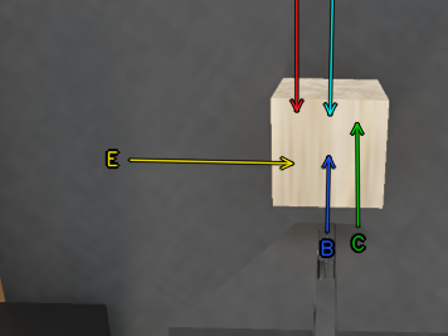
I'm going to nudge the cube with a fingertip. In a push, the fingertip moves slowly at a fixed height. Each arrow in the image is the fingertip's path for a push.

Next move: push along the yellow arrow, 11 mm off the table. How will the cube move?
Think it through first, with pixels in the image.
The push goes from (130, 160) to (291, 163).
In the image, it goes mostly right.
The center of mass is at (329, 138).
The push's line passes below the center of mass.
Pushing right, below the center of mass, turns it counterclockwise.
Answer: It slides, and turns counterclockwise by about 25° (seen from above).
